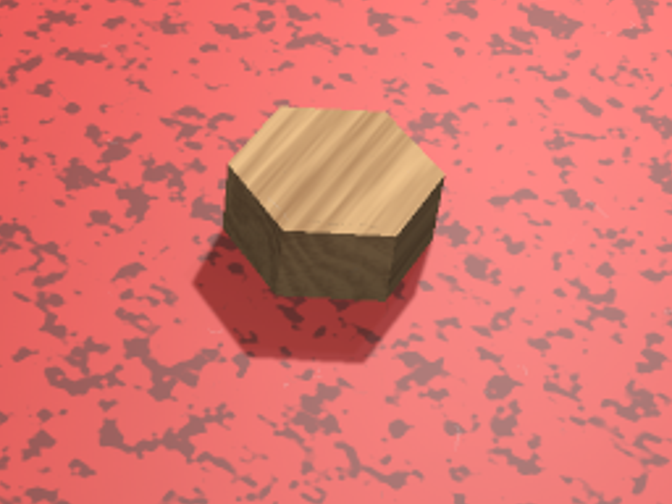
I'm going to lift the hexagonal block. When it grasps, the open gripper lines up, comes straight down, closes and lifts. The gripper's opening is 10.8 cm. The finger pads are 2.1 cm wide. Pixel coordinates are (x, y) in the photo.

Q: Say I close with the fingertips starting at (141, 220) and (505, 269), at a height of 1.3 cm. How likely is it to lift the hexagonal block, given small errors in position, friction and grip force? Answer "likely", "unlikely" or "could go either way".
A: could go either way
